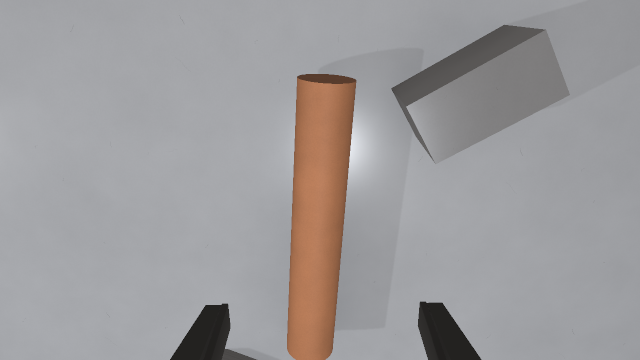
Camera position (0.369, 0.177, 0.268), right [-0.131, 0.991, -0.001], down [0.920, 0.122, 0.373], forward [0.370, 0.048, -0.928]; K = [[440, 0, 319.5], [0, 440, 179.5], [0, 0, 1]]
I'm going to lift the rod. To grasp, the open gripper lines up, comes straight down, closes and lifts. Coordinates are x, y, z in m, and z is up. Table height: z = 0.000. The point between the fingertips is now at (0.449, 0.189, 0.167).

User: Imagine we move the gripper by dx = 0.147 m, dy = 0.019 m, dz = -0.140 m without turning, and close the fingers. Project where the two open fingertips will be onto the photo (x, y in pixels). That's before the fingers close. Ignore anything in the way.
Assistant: (283, 356) and (359, 355)

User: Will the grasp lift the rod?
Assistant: No

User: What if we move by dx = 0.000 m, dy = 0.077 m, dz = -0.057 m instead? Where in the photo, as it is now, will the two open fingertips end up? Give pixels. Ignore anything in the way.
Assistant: (444, 243) and (573, 241)

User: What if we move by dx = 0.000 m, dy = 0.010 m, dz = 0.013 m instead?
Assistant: (260, 352) and (467, 350)

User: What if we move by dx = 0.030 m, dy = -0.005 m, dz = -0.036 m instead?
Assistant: (230, 315) and (369, 314)

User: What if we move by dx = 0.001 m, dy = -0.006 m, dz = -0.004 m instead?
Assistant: (212, 306) and (396, 304)
